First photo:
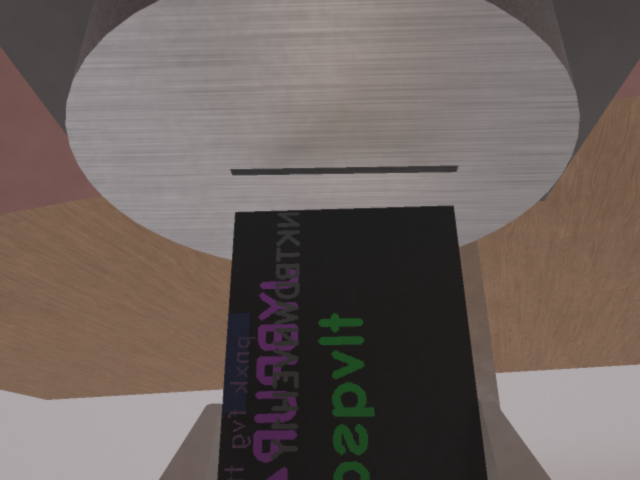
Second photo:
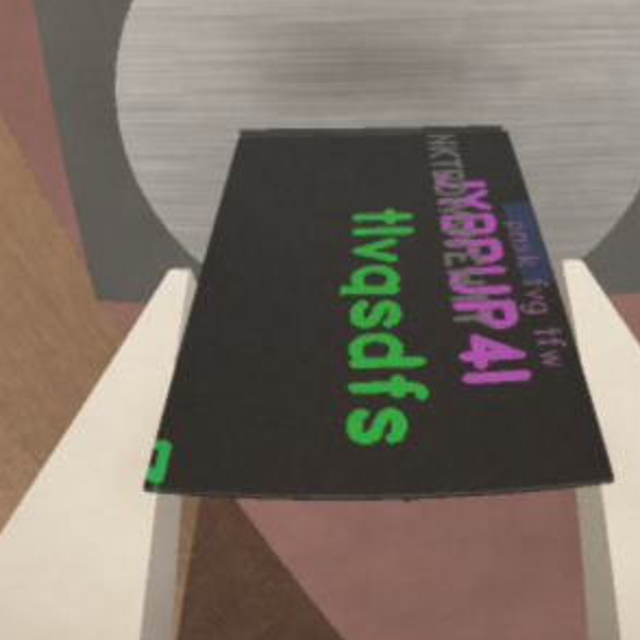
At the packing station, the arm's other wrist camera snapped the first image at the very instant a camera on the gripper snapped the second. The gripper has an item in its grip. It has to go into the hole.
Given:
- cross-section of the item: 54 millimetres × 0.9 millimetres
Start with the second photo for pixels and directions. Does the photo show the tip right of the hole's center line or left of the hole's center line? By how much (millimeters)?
0 mm
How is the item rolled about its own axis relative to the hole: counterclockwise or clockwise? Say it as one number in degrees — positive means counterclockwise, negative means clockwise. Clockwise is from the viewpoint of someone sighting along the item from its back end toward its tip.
+1
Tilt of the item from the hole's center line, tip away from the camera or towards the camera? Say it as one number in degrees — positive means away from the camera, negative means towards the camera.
+2
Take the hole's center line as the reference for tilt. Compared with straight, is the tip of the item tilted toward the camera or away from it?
The tip is tilted 2° away from the camera.
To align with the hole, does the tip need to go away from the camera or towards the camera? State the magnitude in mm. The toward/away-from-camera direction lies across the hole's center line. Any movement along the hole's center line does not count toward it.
away, 4 mm
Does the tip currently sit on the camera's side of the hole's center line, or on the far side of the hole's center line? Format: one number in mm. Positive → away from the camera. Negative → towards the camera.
-4
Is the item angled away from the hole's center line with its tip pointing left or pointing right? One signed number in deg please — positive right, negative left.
+1
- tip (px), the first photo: (343, 209)
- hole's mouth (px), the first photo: (343, 170)
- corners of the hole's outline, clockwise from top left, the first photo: (230, 169), (458, 165), (456, 172), (232, 175)
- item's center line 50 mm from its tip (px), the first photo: (349, 420)
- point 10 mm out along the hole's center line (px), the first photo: (344, 205)
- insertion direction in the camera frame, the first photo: [0.01, -0.90, 0.44]
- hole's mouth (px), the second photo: (371, 133)
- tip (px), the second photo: (372, 136)
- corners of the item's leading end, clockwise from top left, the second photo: (245, 137), (500, 130), (500, 134), (245, 141)
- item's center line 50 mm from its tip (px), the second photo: (376, 299)
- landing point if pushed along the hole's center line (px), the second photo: (372, 116)
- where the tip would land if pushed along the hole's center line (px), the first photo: (342, 179)
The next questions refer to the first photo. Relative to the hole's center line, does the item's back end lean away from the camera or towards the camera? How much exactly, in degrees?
away, 2 degrees
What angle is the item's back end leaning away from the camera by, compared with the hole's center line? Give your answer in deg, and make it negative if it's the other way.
+2
